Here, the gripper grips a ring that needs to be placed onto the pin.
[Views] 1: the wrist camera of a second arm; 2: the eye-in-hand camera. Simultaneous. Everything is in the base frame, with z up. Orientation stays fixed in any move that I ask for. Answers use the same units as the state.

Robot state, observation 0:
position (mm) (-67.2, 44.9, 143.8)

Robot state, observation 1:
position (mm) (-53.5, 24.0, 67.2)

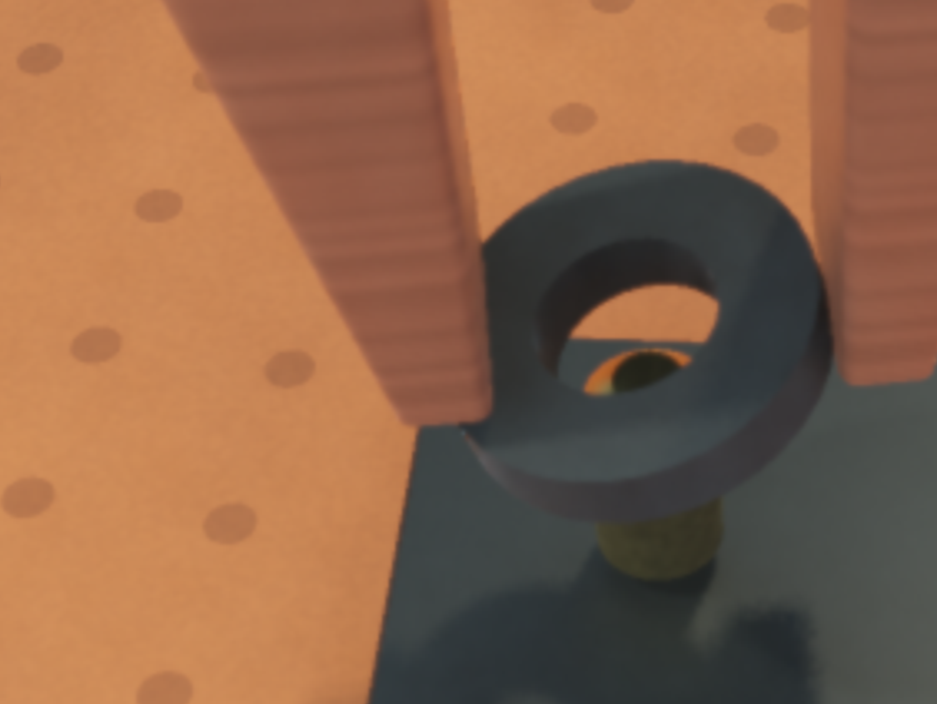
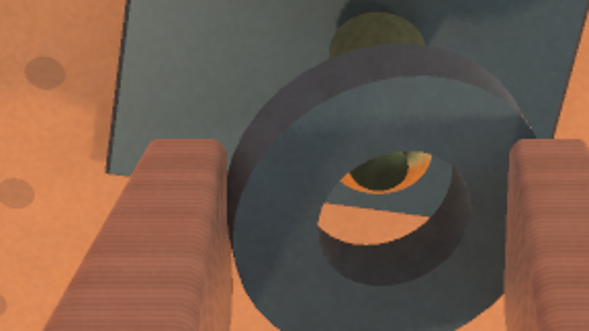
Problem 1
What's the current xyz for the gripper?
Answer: (-53.5, 24.0, 67.2)
